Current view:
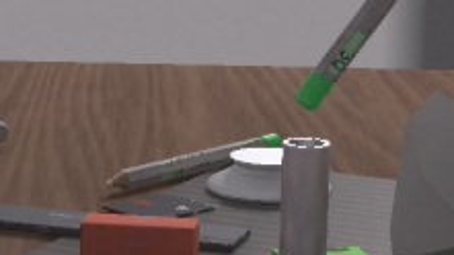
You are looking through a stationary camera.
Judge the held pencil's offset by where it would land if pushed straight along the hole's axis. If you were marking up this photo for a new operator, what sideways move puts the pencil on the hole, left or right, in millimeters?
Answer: Right, 2 mm
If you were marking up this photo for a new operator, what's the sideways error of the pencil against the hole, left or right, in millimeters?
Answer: Left, 2 mm
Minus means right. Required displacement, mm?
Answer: -2 mm
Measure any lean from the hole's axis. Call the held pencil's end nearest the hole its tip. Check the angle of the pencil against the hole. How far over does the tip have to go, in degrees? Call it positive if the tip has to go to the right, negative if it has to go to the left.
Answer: +35°
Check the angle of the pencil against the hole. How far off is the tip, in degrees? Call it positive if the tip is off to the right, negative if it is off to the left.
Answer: -35°
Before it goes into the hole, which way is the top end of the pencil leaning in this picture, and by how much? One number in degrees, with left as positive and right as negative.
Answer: -35°
